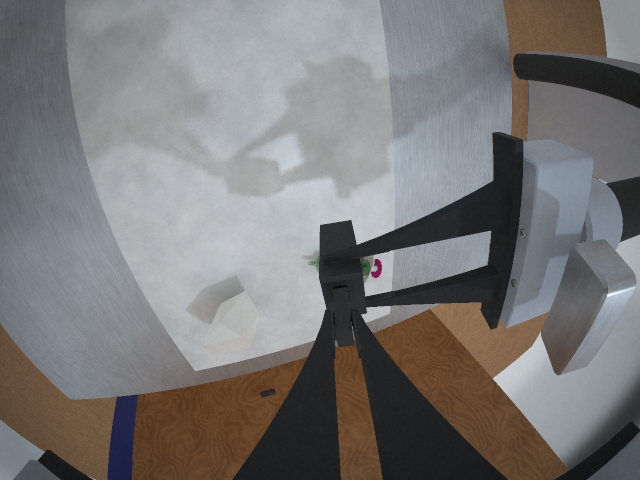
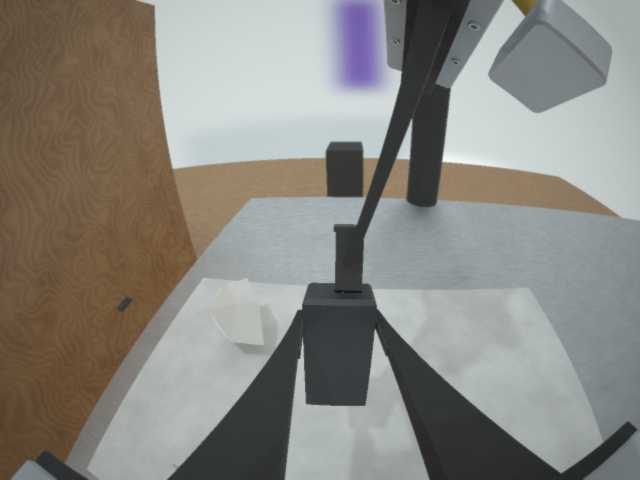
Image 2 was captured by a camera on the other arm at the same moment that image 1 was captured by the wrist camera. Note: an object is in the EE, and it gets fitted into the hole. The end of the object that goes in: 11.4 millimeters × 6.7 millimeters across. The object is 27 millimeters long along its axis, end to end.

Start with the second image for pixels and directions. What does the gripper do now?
It's lined up and straight, so guide it straight in.
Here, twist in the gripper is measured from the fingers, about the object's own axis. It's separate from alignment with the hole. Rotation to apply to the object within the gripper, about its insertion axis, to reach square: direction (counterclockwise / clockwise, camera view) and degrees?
clockwise, 10°
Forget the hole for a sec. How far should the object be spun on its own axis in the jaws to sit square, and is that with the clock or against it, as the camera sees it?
10 degrees with the clock
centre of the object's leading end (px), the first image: (341, 295)
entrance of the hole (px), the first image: (341, 294)
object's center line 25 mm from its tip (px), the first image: (344, 334)
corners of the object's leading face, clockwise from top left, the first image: (333, 288), (346, 286), (349, 303), (336, 304)
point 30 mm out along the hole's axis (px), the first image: (345, 341)
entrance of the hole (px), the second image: (348, 289)
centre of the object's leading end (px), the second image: (348, 287)
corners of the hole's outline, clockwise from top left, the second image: (334, 286), (361, 286), (362, 293), (334, 292)
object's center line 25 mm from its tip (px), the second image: (349, 230)
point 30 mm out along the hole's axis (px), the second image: (349, 220)
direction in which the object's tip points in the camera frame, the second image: [0.00, 0.98, 0.20]
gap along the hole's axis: 0.8 mm
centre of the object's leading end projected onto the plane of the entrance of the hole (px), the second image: (348, 289)
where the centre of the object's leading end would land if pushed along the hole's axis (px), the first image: (341, 294)
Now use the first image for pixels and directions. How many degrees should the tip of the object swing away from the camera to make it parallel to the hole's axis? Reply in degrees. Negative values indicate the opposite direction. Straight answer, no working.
0
